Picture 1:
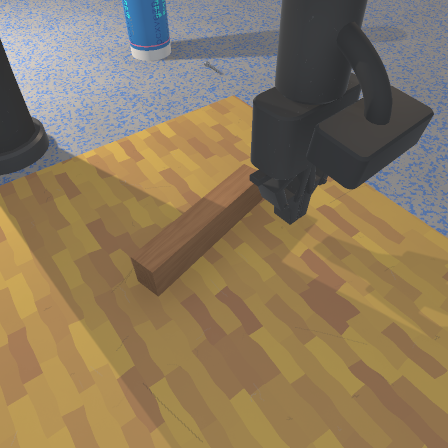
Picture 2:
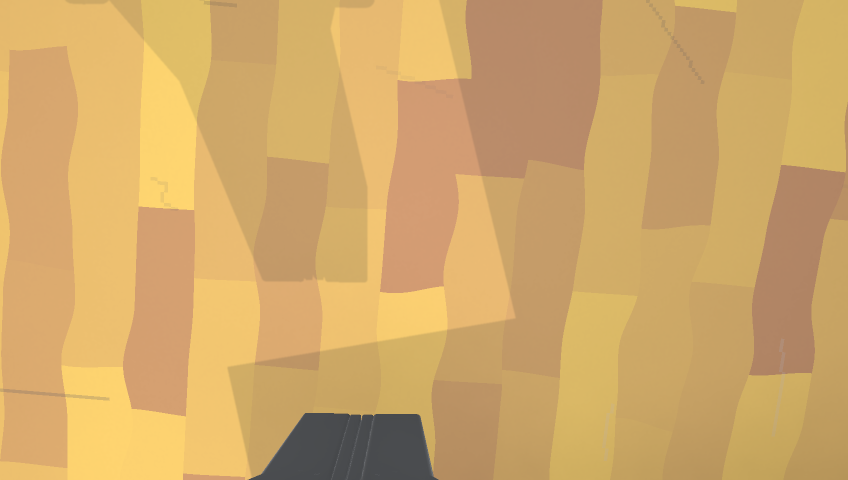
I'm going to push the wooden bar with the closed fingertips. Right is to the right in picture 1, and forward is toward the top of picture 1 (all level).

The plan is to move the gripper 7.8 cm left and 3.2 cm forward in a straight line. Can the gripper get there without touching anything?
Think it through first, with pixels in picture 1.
Path of the gripper's tip: (290, 213) to (200, 188)
Height above the table: 2.2 cm to 2.2 cm
After 2.9 cm, a finger hits the wooden bar at (237, 197).
Answer: No
